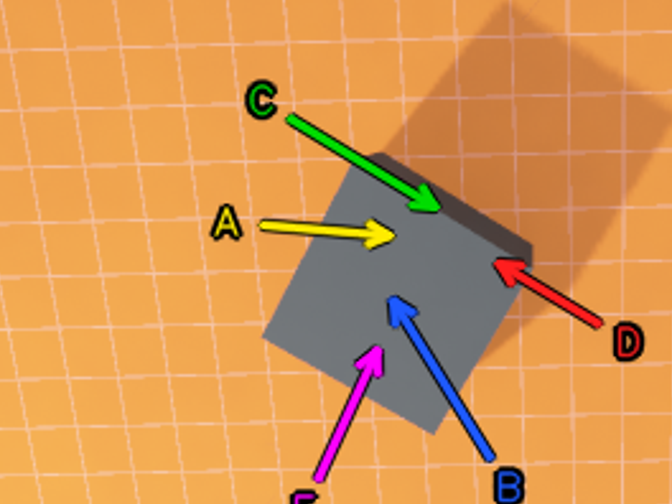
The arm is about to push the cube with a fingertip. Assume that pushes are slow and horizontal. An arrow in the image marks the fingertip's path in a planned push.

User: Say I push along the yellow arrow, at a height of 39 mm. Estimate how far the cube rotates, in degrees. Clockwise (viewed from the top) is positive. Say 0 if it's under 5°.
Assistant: 16
